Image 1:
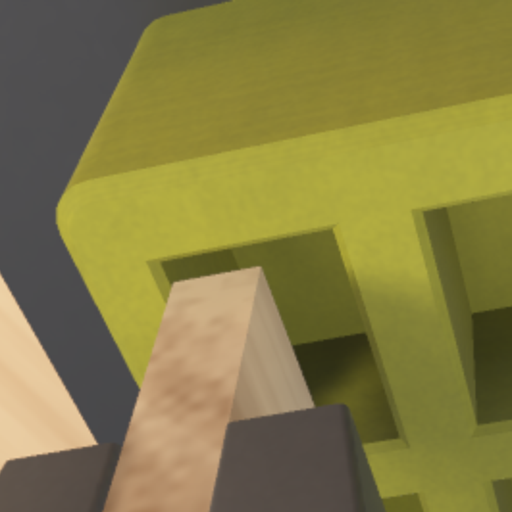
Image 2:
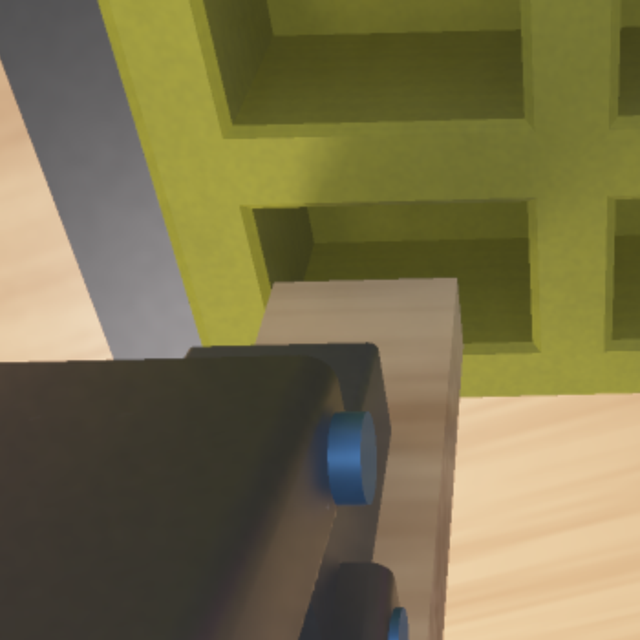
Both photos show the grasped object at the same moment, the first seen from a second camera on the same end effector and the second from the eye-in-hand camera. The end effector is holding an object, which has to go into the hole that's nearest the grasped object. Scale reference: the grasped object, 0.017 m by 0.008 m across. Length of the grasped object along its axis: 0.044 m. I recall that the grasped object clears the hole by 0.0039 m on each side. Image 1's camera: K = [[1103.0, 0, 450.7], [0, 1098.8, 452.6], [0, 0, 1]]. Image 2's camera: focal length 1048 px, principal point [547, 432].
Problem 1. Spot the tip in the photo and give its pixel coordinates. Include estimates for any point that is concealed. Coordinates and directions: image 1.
[248, 349]

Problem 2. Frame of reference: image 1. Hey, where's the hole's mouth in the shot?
[287, 361]

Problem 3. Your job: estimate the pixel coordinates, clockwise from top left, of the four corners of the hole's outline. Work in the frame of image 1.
[157, 266], [332, 233], [399, 443], [249, 468]

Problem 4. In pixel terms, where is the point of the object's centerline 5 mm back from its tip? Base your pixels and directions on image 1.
[242, 383]

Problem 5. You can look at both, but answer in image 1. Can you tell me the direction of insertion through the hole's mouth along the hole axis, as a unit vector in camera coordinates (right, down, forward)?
[-0.01, -0.67, 0.74]

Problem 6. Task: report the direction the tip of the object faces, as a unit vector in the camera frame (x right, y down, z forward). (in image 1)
[-0.01, -0.67, 0.74]

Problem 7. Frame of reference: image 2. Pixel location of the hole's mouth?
[398, 283]

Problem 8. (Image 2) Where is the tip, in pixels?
[371, 313]

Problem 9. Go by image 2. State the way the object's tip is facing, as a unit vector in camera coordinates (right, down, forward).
[-0.02, -0.67, 0.74]

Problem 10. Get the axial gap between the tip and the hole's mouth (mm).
1.0

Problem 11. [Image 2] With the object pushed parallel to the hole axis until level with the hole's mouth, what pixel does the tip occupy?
[372, 307]

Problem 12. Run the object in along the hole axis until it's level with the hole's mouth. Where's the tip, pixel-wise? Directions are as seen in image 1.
[250, 342]

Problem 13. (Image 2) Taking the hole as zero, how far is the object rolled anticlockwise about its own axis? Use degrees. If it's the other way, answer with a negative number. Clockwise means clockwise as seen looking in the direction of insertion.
0

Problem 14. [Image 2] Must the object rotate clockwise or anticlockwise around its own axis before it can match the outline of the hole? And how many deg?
0°

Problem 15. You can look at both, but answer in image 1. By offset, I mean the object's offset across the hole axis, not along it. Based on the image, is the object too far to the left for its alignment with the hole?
Yes
